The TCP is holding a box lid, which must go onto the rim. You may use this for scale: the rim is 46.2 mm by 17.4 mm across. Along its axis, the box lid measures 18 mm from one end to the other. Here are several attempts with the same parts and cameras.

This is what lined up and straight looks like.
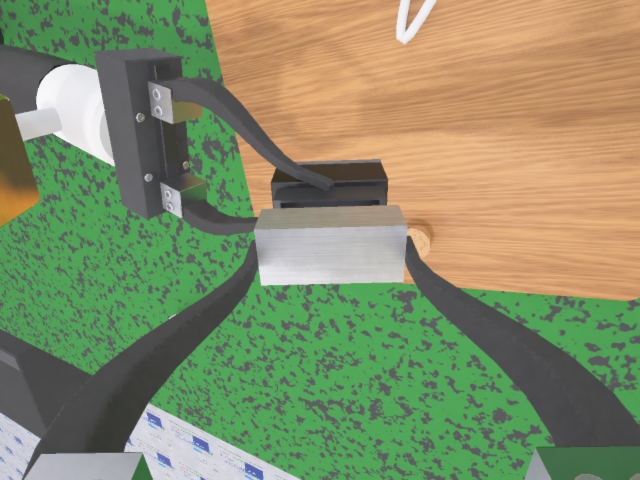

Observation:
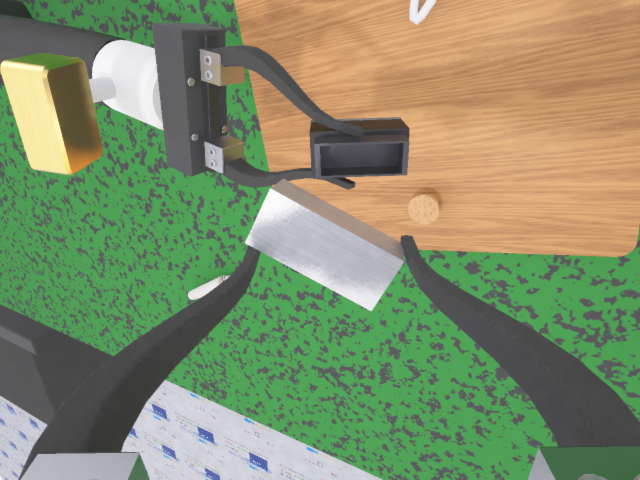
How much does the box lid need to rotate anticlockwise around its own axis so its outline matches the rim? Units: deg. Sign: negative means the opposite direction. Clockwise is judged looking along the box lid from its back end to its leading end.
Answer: 28
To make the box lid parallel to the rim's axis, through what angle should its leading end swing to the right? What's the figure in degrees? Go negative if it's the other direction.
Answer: -7
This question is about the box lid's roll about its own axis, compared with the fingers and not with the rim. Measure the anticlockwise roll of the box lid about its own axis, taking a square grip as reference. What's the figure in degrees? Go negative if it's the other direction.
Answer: -29
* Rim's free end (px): (361, 159)
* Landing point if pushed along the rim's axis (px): (328, 185)
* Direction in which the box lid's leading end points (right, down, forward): [0.16, -0.34, 0.93]

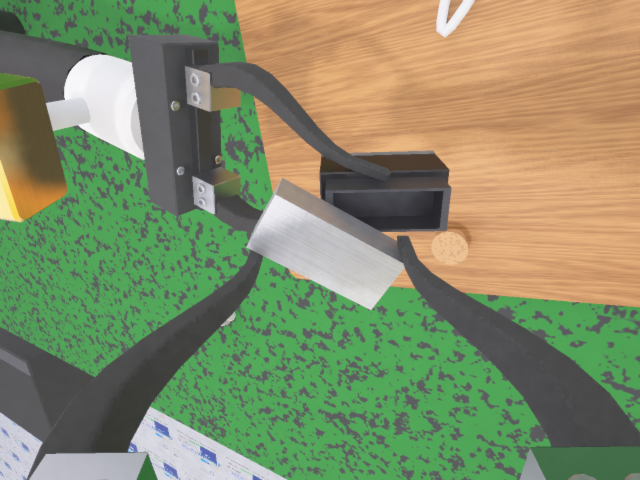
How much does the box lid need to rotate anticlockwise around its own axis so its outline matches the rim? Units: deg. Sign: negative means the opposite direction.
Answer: 32
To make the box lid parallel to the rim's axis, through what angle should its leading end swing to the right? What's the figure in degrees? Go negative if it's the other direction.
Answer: 0
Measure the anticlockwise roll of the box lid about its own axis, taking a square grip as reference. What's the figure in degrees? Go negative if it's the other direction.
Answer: -32
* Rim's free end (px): (387, 211)
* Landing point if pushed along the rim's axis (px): (327, 232)
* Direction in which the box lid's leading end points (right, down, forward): [0.04, -0.45, 0.89]

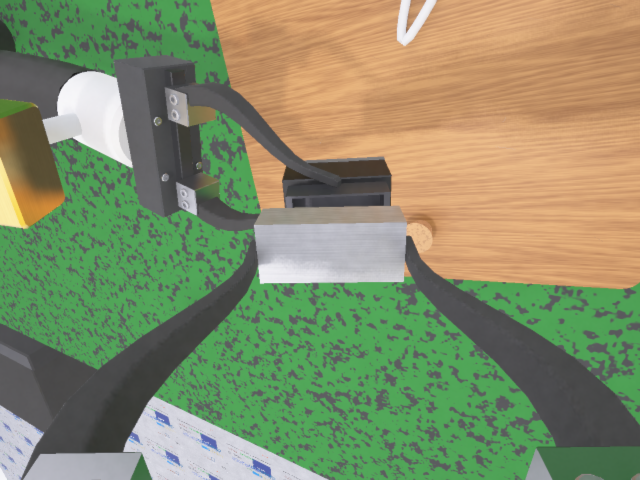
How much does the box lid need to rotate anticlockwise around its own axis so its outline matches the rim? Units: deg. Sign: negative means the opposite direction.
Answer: 1
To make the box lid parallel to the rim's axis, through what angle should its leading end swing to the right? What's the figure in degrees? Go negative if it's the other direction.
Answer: -1
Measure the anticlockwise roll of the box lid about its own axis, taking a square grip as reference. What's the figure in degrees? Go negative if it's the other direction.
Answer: 0
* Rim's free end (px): (338, 212)
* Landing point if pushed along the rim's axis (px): (330, 207)
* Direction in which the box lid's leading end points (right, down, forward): [0.04, -0.39, 0.92]

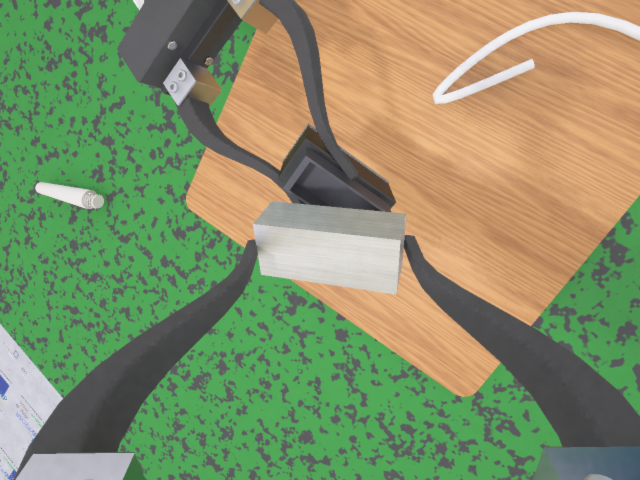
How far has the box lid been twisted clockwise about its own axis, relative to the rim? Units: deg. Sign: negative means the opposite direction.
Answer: -37
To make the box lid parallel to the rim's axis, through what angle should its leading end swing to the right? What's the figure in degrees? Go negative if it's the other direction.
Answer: -16
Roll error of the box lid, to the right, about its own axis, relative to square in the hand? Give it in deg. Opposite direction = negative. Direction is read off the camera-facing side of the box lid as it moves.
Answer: -1
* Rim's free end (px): (338, 202)
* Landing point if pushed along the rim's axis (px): (335, 210)
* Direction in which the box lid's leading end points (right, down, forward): [0.28, -0.53, 0.80]

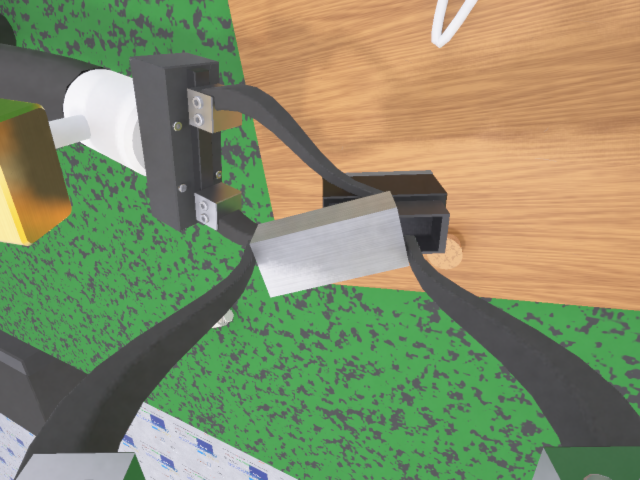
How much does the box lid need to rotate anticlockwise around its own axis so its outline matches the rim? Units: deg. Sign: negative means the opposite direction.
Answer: -14
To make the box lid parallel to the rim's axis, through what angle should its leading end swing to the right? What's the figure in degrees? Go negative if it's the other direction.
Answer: -1
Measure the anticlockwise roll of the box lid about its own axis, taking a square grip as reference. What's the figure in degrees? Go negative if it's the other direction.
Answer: 14
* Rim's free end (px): (388, 235)
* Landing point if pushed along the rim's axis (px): (330, 231)
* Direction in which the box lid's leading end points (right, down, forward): [0.03, -0.42, 0.91]

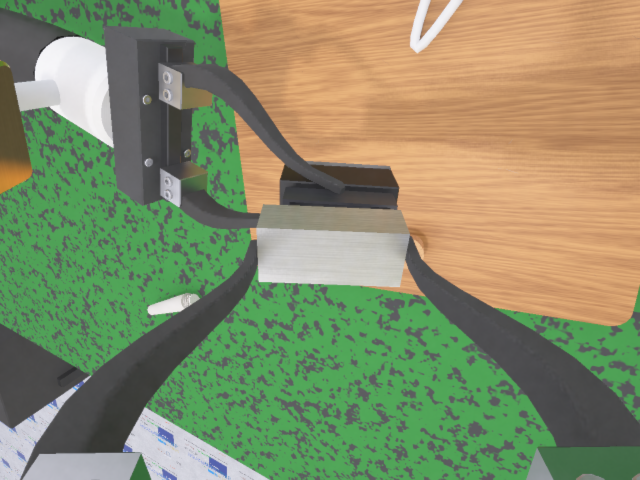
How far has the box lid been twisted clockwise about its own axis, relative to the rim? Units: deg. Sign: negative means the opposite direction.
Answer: -1
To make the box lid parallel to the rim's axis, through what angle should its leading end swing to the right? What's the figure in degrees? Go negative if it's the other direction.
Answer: 0
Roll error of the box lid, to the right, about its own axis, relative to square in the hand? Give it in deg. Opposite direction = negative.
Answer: 5
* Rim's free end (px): (338, 222)
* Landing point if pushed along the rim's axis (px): (330, 221)
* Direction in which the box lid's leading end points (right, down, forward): [0.00, -0.52, 0.85]

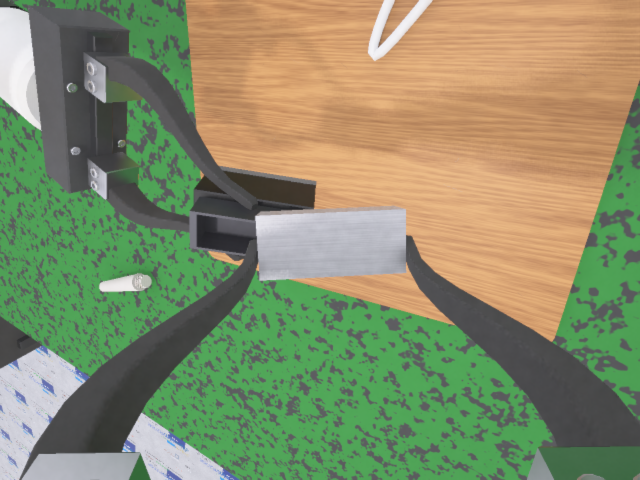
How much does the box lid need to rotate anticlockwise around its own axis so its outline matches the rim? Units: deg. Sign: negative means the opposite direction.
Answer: -11
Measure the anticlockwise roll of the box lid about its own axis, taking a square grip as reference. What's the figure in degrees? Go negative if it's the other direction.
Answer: 1
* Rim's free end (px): (246, 238)
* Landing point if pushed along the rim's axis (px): (328, 230)
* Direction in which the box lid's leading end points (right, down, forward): [-0.04, -0.15, 0.99]
